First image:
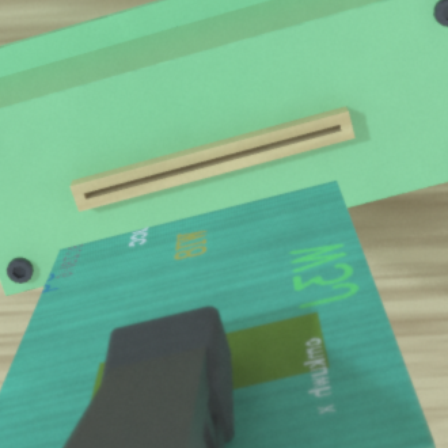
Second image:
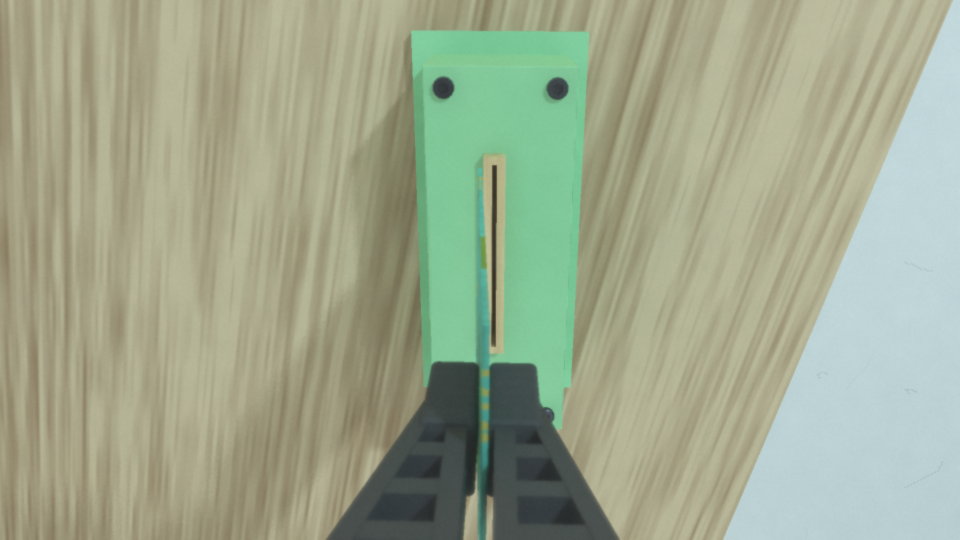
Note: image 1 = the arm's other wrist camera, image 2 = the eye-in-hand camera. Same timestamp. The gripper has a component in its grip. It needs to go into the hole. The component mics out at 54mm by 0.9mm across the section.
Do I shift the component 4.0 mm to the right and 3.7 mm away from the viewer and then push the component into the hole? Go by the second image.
Yes. It's already straight, so go ahead.
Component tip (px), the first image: (196, 217)
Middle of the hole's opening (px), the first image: (210, 162)
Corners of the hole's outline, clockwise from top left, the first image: (87, 192), (335, 125), (337, 132), (89, 198)
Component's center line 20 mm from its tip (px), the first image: (193, 257)
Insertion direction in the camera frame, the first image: [0.01, -0.35, 0.93]
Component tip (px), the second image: (478, 271)
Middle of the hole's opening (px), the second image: (493, 260)
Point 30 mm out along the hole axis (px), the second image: (493, 304)
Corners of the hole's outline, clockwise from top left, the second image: (491, 168), (497, 168), (495, 344), (491, 344)
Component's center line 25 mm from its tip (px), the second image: (479, 313)
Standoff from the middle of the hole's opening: 18.2 mm
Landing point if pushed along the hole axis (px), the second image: (480, 247)
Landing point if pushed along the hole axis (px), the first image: (198, 184)
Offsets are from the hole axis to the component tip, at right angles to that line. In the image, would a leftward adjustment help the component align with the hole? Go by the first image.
No
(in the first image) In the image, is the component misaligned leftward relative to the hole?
Yes
